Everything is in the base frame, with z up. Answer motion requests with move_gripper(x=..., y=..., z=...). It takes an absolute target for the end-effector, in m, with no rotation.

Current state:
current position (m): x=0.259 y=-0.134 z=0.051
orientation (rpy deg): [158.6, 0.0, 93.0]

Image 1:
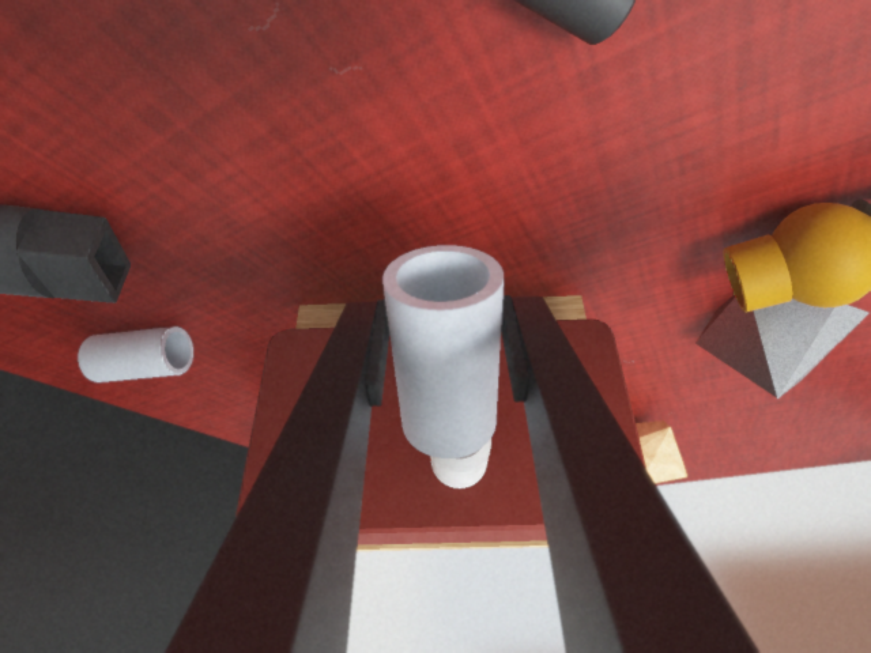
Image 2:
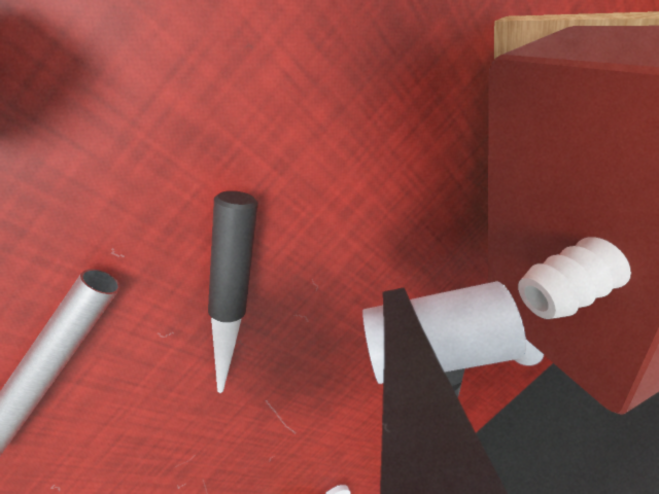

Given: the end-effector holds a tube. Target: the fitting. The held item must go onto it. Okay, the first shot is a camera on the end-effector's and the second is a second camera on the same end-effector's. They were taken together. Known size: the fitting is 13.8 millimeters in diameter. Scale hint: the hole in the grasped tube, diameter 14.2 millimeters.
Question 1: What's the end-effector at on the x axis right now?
0.259 m
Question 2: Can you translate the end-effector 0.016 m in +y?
move_gripper(x=0.259, y=-0.118, z=0.051)
